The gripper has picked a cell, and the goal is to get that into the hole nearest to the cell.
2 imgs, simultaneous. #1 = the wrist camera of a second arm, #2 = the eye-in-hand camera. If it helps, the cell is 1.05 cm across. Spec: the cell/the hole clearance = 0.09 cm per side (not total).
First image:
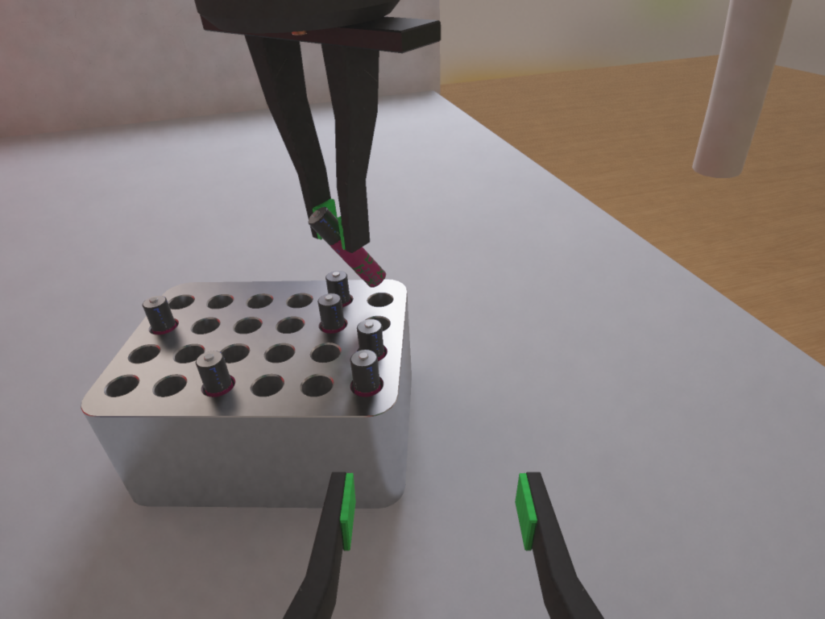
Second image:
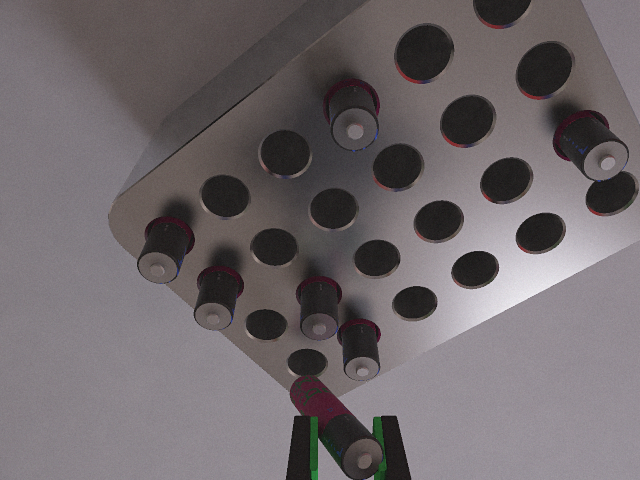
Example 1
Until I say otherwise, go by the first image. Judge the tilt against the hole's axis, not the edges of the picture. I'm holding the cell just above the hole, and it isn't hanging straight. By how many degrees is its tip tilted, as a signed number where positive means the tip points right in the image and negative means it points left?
32°

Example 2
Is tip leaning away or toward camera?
away

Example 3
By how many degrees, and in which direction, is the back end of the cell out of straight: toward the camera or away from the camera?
6°, toward the camera

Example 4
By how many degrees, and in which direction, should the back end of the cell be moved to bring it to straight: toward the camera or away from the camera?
6°, away from the camera
